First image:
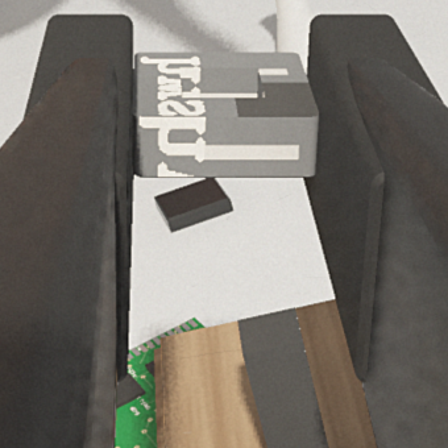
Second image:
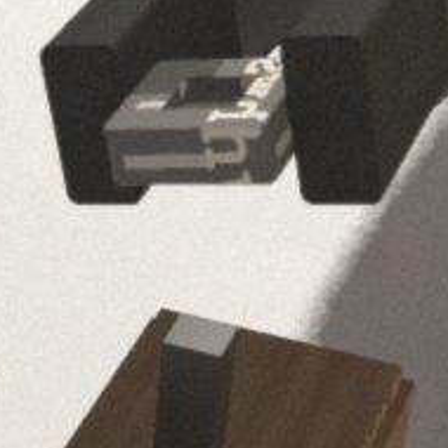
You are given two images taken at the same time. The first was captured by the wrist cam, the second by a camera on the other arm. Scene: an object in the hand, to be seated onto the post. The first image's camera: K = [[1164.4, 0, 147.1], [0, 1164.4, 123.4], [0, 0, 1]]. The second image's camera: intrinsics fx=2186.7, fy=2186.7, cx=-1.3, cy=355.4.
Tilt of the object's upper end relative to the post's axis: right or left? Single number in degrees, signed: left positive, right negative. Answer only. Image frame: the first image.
-14
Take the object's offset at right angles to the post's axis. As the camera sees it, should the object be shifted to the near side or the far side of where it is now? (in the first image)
the near side
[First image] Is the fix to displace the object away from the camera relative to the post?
No
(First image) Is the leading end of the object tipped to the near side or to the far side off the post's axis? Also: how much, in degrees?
0°
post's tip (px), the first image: (269, 330)
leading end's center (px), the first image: (219, 140)
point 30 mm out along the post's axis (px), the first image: (208, 94)
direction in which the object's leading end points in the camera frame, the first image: [0.00, 0.92, 0.40]
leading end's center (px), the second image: (219, 149)
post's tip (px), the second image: (200, 334)
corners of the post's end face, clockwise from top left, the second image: (181, 312), (238, 326), (220, 356), (162, 341)
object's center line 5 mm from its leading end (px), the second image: (212, 106)
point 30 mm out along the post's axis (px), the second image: (226, 96)
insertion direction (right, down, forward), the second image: [-0.04, 0.84, 0.54]
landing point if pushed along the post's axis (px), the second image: (199, 338)
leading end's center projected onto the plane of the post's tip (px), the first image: (267, 325)
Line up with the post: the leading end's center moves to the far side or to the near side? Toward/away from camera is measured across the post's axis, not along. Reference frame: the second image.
far side
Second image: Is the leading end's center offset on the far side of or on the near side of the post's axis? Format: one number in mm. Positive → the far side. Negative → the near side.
-0.9
